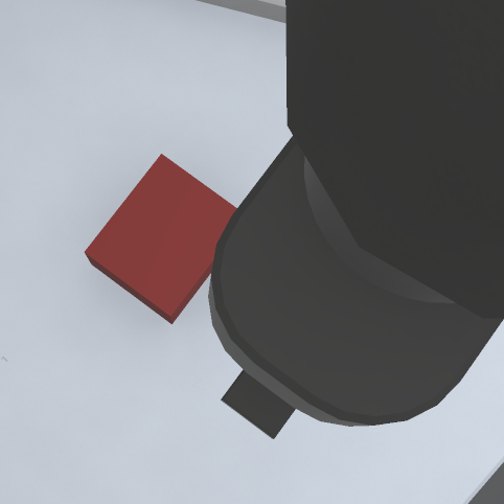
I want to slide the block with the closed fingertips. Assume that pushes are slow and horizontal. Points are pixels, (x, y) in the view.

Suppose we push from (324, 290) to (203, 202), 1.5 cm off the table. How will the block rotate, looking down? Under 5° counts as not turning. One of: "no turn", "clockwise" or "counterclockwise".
counterclockwise

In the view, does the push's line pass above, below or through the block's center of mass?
Above it
